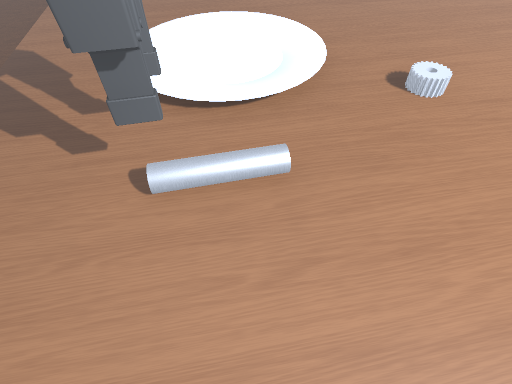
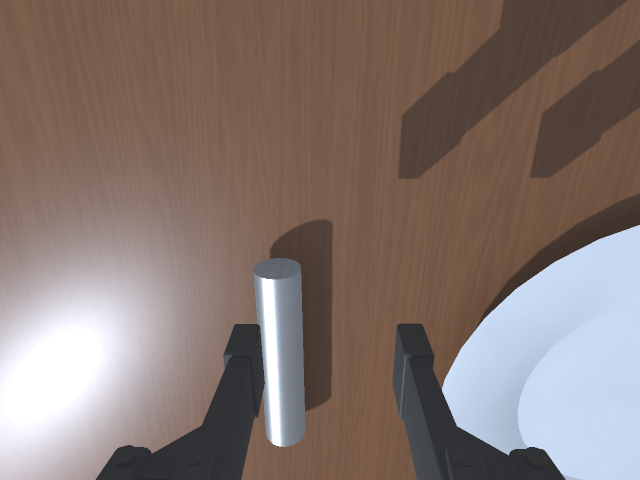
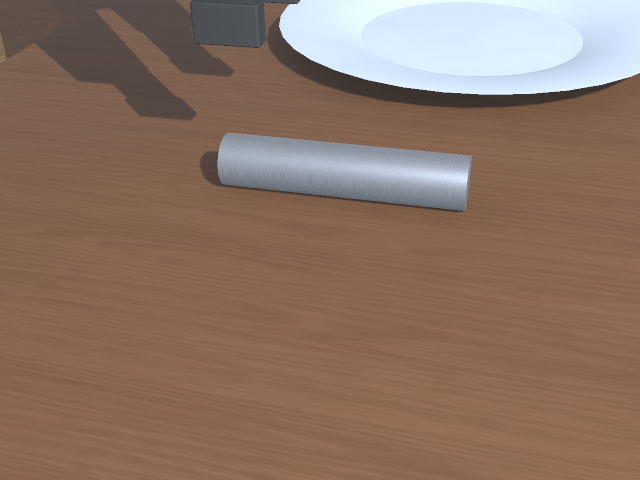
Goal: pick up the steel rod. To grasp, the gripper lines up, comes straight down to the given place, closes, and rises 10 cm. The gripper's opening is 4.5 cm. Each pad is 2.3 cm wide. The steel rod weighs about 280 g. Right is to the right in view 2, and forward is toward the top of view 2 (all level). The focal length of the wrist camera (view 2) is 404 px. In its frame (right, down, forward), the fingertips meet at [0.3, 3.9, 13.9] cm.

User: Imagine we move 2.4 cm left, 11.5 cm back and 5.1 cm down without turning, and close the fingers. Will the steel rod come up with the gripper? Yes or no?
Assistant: No
